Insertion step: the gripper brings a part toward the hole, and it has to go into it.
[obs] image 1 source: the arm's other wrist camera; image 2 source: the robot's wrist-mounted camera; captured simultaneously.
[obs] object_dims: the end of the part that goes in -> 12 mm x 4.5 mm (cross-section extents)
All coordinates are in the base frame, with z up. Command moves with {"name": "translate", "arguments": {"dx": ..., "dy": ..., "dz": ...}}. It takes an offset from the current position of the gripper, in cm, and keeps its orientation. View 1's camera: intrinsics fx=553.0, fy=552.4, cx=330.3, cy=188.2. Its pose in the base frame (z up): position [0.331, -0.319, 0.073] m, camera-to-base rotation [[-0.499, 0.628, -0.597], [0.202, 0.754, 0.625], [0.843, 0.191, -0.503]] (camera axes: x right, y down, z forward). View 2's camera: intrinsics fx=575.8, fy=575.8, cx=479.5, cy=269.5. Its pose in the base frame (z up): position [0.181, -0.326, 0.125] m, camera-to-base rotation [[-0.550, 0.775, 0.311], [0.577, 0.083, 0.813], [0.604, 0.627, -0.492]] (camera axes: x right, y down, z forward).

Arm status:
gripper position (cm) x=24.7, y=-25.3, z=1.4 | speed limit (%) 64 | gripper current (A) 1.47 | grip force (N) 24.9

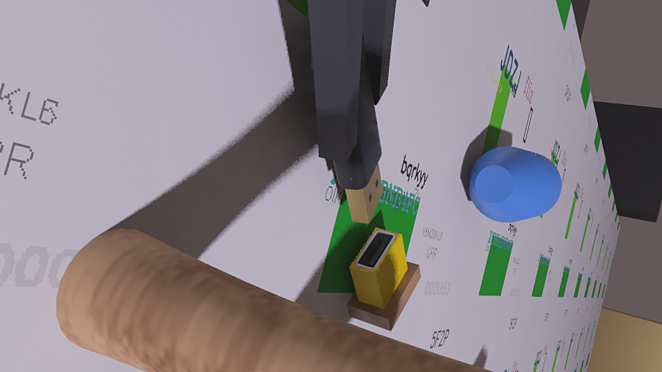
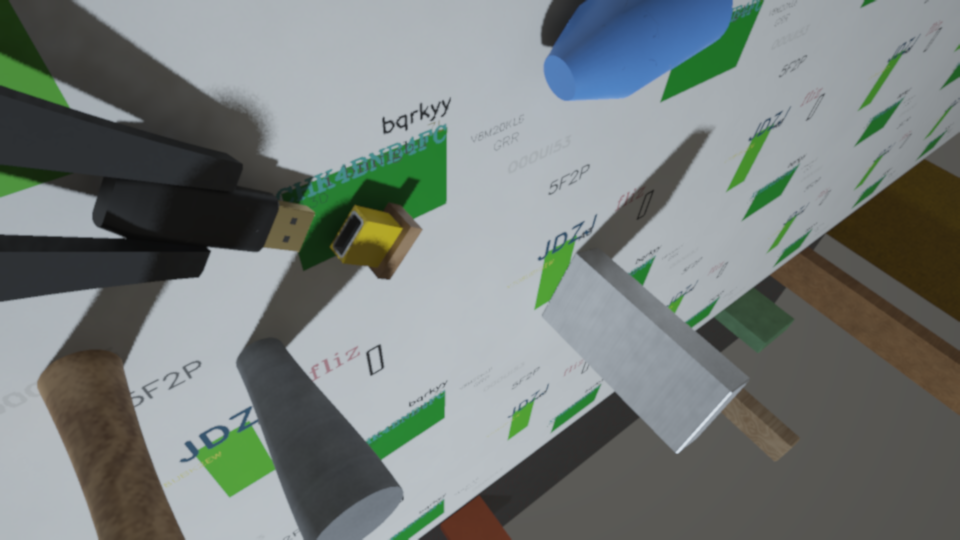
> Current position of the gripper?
x=24.7, y=-25.3, z=1.4
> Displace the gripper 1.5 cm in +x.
{"name": "translate", "arguments": {"dx": 1.5, "dy": 0.0, "dz": 0.0}}
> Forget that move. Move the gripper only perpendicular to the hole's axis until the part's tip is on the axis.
{"name": "translate", "arguments": {"dx": 0.0, "dy": 0.0, "dz": -0.1}}
